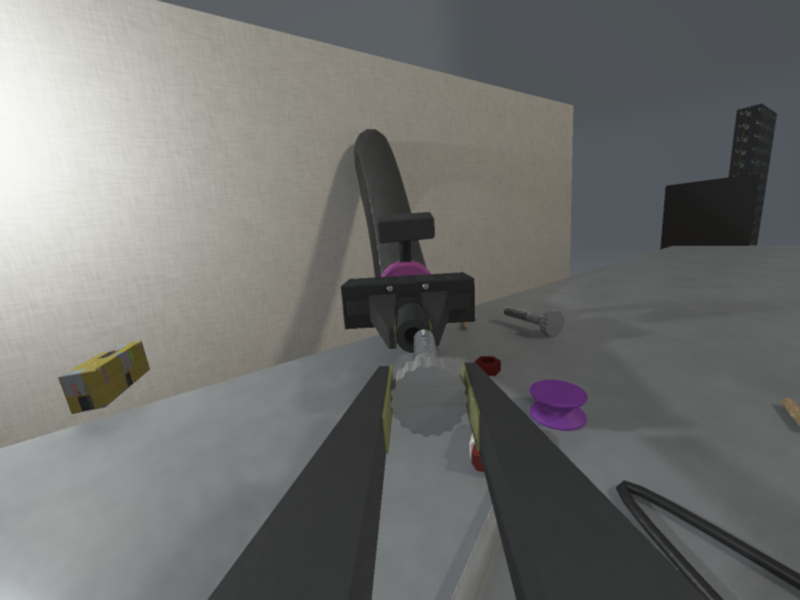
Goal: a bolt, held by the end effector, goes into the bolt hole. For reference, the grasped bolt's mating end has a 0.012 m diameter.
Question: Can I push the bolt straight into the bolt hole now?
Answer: No. Swing the bolt's back end 3° right, pivoting on its leading end. Shift the bolt 0.0059 m left. Then slide it straight in.
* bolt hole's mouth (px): (413, 336)
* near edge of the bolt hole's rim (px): (411, 327)
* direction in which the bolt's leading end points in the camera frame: [0.03, -0.19, 0.98]
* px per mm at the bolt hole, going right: 1.6
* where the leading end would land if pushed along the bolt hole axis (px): (422, 334)
